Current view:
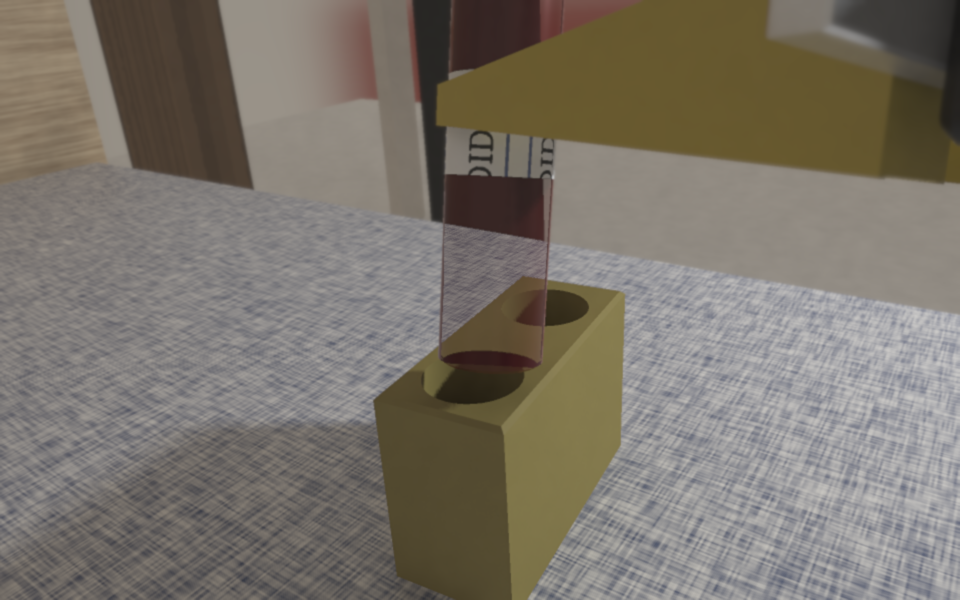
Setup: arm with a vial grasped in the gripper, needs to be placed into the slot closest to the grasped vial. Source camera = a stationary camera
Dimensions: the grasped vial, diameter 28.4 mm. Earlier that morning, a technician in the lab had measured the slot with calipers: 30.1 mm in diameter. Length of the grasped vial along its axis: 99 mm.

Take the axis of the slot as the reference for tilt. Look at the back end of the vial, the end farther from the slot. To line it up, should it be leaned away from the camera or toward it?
Toward it
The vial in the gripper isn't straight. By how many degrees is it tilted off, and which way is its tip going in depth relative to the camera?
15°, tip toward the camera
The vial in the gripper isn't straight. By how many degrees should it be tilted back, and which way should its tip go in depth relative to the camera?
15°, tip away from the camera
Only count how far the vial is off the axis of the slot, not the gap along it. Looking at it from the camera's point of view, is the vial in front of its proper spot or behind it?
front
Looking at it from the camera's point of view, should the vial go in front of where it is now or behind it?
behind
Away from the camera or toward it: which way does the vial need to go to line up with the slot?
away
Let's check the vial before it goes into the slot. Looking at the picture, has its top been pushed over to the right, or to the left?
Right
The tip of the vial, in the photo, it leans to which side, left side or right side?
left
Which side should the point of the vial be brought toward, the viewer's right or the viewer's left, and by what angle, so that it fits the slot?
The viewer's right, 6°
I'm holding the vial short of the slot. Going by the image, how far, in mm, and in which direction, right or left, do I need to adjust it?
5.1 mm, left
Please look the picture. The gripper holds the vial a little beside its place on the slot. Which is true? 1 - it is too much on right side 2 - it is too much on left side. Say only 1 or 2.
1
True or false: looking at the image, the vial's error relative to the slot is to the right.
True
